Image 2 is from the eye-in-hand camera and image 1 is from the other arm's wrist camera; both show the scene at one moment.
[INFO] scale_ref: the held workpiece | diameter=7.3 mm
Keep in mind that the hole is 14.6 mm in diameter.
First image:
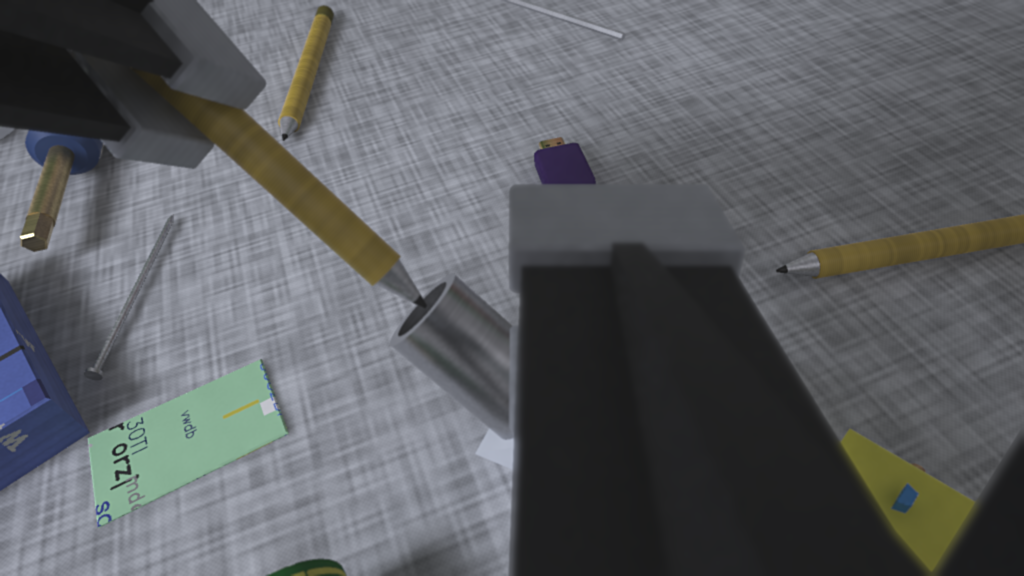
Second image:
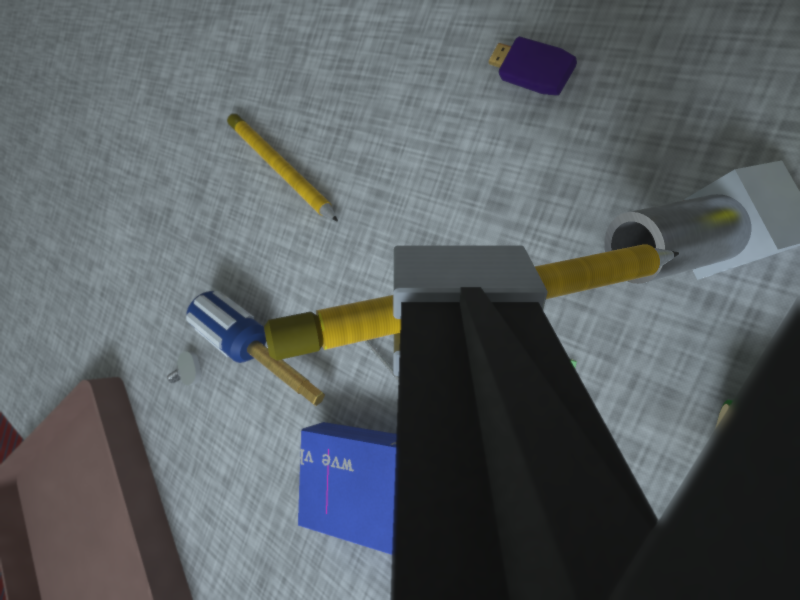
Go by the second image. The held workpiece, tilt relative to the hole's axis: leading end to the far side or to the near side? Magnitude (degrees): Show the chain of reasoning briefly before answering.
Leading end at (677, 253)
50 mm back along its center line: (491, 293)
If it were straight, that would be at (494, 300)
The difference has a component of 1.6 px to the far side
At about 2.47 px/mm, that's 1.6 / 2.47 = 0.6 mm
Its rear end leans asin(0.6 / 50) = 1° that way, so its leading end points to the near side
Answer: Near side, 1°
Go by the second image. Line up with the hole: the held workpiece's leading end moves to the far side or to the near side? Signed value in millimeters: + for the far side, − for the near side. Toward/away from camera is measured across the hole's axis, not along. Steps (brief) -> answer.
The second image: leading end at (677, 253), hole at (632, 248)
The first image: leading end at (425, 307), hole at (422, 308)
Let g be the gap along the axis, d the offset away from the second image's camera, and s the offset downward in the second image
s ≈ 4.0 mm
In the second image it looks -8.8 mm out along the axis: 0.69 g + 0.72 d - 0.02 s = -8.8
In the first image it looks -0.3 mm out along the axis: 0.98 g + 0.17 d - 0.06 s = -0.3
Solving: g = 2.4 mm, d = -14.5 mm
Answer: 14.5
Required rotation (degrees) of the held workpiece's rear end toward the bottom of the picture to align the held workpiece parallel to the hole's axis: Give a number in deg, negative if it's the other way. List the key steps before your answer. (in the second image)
Leading end at (677, 253)
50 mm back along its center line: (491, 293)
If it were straight, that would be at (494, 300)
The difference has a component of 7.7 px toward the top of the picture
At about 4.94 px/mm, that's 7.7 / 4.94 = 1.6 mm
Its rear end leans asin(1.6 / 50) = 2° that way, so its leading end points toward the bottom of the picture
Answer: 2
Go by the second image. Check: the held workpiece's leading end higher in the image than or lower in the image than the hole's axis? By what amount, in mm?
Lower, 4.0 mm
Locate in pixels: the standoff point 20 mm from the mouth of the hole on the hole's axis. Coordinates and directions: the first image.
(345, 242)
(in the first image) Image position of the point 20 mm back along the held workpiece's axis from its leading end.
(341, 229)
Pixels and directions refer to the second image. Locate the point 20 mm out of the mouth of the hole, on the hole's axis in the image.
(572, 262)
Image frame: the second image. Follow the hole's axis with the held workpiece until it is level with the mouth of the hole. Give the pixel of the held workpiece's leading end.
(685, 251)
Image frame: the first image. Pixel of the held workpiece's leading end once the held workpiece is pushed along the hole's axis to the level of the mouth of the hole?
(435, 315)
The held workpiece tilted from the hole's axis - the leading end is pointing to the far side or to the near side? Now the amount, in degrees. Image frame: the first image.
Near side, 1°
